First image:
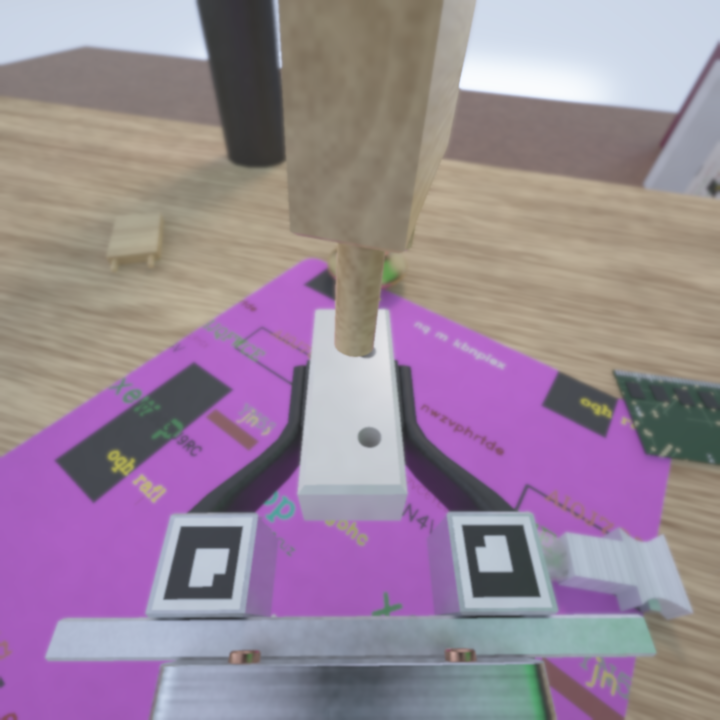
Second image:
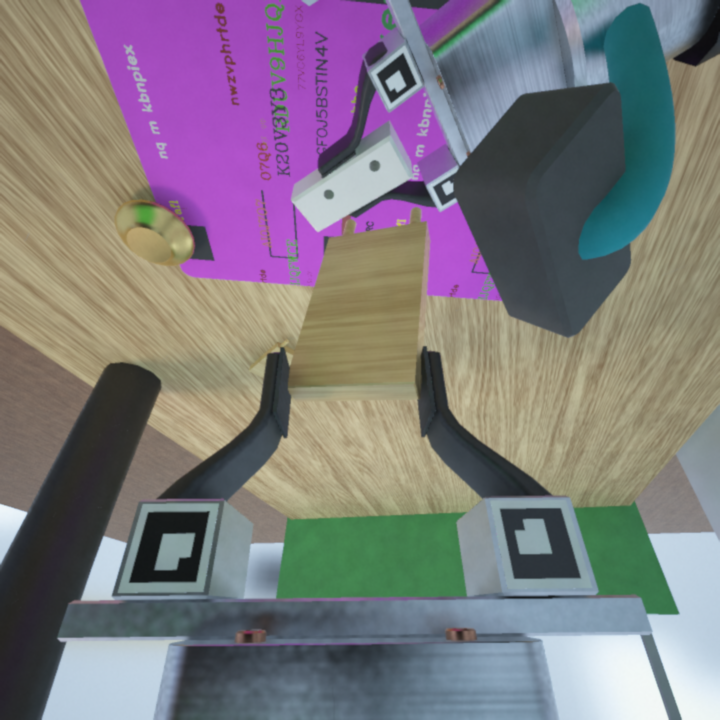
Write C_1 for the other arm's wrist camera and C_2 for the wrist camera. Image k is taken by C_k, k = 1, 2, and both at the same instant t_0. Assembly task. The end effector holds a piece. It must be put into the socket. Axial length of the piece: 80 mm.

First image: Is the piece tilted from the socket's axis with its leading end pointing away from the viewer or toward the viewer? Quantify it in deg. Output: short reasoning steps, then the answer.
If it were straight, the piece would be seen about 53° from end-on
It's seen about 60° from end-on
Its rear end leans 60 - 53 = 7° away from the viewer, so its leading end points toward the viewer
Final answer: 7 deg toward
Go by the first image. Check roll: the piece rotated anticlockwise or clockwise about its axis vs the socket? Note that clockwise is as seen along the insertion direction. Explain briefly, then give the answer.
Across its leading end, its midline runs from (365, 285) to (395, 291)
Matched to the socket, that would run from (365, 287) to (395, 289)
So it's rolled about 16° clockwise
Final answer: Clockwise
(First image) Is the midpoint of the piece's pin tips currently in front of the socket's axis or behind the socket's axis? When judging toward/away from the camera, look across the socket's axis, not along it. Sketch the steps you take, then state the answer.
The first image: leading end at (380, 288), socket at (367, 390)
The second image: leading end at (382, 217), socket at (351, 180)
Let g be the gap along the axis, d the offset away from the first image's camera, and s the offset to the right in the first image
s ≈ 1.2 mm
In the first image it looks 13.3 mm out along the axis: 0.61 g + 0.79 d - 0.01 s = 13.3
In the second image it looks 13.2 mm across the axis (right is positive): -0.85 d - 0.53 s = 13.2
Solving: g = 42.9 mm, d = -16.3 mm
Final answer: In front
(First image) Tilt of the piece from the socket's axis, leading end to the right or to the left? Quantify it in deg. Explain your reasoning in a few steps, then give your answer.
Leading end at (380, 288)
20 mm back along its center line: (402, 102)
If it were straight, that would be at (392, 108)
The difference has a component of 10.7 px to the right
At about 10.82 px/mm, that's 10.7 / 10.82 = 1.0 mm
Its rear end leans asin(1.0 / 20) = 3° that way, so its leading end points to the left
Final answer: 3 deg left
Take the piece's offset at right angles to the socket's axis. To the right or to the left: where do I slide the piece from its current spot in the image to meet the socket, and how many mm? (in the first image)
To the left, 1.2 mm
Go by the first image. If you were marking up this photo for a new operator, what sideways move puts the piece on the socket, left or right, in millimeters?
Left, 1.2 mm
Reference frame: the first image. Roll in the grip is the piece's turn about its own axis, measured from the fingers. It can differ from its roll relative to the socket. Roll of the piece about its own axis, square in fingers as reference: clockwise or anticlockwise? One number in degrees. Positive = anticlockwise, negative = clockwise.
17
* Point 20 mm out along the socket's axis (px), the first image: (370, 329)
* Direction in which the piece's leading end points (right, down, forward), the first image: [-0.06, 0.75, 0.66]
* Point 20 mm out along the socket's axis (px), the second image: (349, 204)
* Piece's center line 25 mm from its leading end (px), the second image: (375, 259)
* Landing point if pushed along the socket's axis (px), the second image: (381, 162)
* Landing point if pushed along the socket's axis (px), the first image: (369, 450)
